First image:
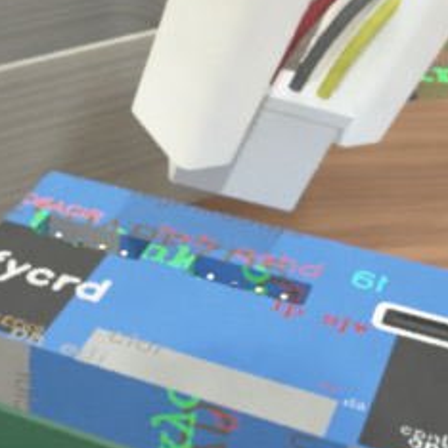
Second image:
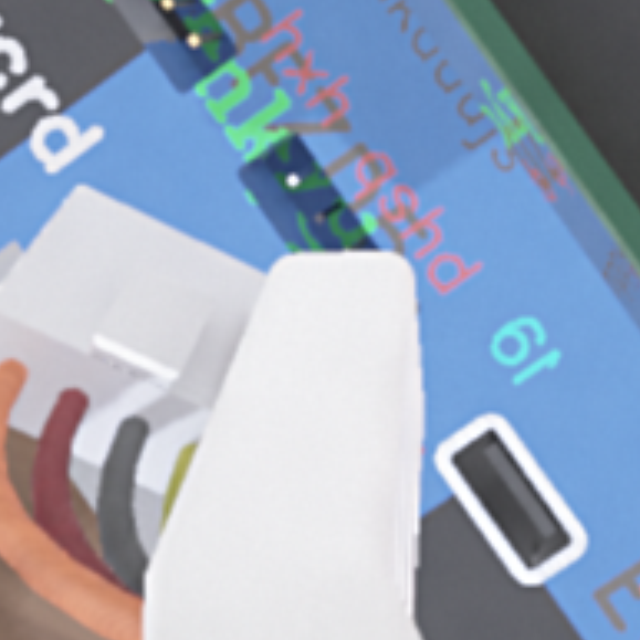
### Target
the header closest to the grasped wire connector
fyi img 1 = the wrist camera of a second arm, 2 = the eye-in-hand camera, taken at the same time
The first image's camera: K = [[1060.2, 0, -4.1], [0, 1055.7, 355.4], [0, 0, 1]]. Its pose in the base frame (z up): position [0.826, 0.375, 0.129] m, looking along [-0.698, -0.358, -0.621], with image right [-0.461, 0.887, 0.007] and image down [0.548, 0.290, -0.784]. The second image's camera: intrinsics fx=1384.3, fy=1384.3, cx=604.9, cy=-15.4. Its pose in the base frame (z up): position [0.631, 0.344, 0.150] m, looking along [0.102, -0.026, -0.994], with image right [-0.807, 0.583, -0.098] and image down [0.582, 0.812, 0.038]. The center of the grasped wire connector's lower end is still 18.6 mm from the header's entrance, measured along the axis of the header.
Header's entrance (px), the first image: (248, 279)
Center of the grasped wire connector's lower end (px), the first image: (229, 184)
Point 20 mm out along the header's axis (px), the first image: (268, 172)
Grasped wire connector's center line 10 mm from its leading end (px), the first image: (256, 132)
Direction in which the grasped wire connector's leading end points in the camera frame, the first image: [-0.23, 0.65, 0.73]
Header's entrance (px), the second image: (328, 240)
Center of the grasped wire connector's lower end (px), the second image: (180, 274)
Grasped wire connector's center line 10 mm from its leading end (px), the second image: (142, 343)
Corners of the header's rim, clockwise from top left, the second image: (233, 171), (293, 127), (423, 310), (362, 354)
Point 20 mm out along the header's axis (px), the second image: (249, 299)
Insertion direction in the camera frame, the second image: [0.10, -0.04, 0.99]
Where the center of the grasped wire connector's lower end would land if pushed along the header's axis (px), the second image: (263, 223)
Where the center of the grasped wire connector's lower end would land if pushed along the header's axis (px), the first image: (213, 283)
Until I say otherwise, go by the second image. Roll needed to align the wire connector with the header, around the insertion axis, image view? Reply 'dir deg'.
cw 23
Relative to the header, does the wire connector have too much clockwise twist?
No.
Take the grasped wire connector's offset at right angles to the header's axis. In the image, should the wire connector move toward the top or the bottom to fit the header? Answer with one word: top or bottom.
bottom
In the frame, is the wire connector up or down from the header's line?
It's up from the line in the frame.
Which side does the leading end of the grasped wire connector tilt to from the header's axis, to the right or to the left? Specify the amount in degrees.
7° left
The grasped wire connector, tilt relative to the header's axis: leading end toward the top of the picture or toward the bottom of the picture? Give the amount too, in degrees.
15° up
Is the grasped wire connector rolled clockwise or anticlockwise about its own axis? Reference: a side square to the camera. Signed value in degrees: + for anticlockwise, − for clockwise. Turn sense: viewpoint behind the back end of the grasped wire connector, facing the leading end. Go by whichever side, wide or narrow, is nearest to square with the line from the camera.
0
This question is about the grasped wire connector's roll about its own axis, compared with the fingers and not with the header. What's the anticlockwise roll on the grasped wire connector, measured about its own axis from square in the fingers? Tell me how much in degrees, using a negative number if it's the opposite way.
-32
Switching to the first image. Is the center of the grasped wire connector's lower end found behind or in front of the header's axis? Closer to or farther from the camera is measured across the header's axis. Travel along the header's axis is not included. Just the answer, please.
In front
